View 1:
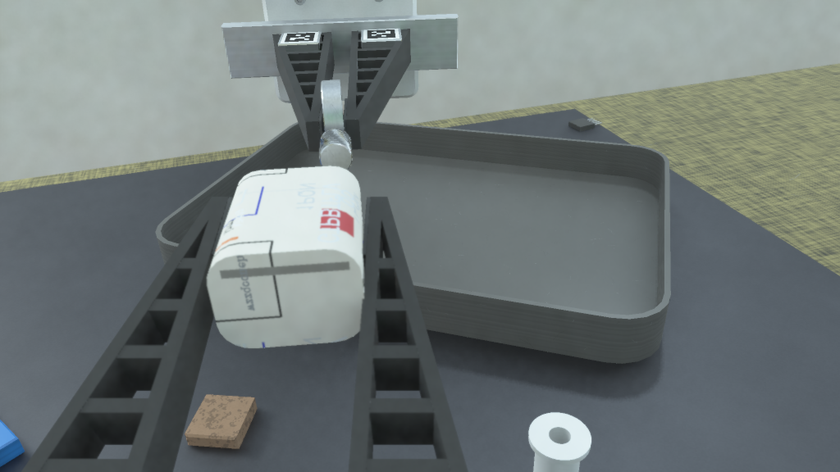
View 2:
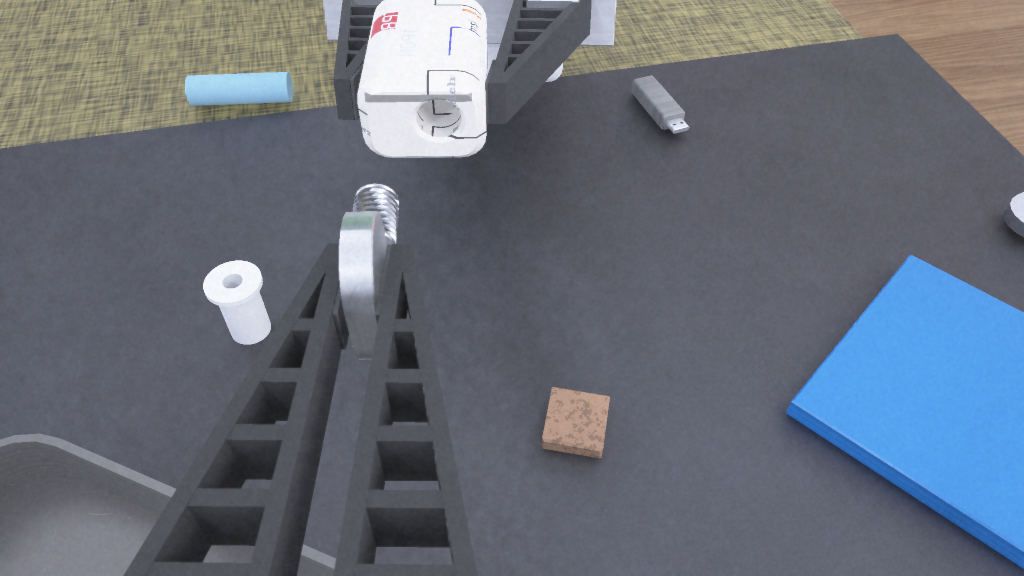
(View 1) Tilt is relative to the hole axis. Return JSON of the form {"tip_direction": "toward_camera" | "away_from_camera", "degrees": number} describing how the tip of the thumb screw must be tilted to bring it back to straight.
{"tip_direction": "away_from_camera", "degrees": 3}
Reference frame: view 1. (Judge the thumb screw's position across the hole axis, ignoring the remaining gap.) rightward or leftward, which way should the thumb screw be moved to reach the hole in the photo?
leftward
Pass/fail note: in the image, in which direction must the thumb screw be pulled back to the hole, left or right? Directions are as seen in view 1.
Left
